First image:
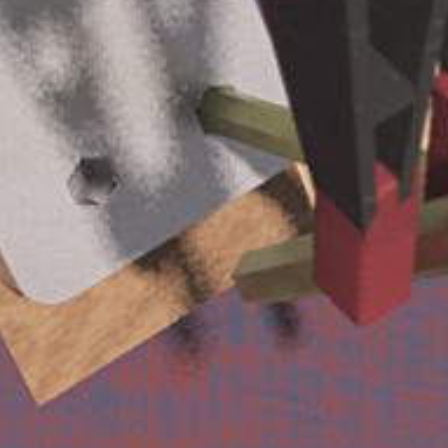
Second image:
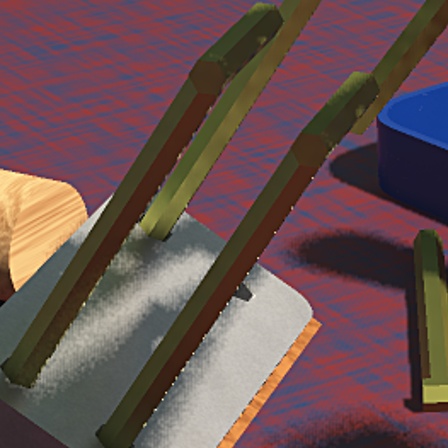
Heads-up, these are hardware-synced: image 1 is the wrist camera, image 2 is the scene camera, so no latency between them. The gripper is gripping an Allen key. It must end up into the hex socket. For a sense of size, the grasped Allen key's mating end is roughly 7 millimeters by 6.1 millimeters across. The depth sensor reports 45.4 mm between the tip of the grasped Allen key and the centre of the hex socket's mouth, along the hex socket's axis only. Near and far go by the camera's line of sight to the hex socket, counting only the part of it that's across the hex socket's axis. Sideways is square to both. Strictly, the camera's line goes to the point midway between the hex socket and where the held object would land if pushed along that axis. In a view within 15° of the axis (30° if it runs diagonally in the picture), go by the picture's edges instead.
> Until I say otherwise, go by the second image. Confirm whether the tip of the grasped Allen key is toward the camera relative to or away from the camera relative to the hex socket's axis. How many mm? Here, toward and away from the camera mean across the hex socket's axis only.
3 mm away
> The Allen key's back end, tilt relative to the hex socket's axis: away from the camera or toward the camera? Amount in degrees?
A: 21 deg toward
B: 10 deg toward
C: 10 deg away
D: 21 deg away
A
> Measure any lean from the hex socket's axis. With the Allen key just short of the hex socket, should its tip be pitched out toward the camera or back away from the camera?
Out toward the camera
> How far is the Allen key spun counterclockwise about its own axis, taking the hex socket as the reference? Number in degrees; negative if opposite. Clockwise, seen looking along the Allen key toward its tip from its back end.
-2
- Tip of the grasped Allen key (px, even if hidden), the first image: [257, 277]
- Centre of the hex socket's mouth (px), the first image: [94, 183]
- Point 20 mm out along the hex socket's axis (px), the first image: [156, 211]
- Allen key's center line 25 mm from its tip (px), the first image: [321, 264]
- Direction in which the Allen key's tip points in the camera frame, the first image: [-0.37, 0.05, 0.93]
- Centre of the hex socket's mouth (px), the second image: [238, 288]
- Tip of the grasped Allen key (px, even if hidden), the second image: [352, 122]
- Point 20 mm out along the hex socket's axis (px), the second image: [285, 218]
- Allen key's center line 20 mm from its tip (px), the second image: [394, 67]
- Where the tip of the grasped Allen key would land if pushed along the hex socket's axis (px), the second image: [244, 282]
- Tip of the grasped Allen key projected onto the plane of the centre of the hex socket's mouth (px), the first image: [103, 203]
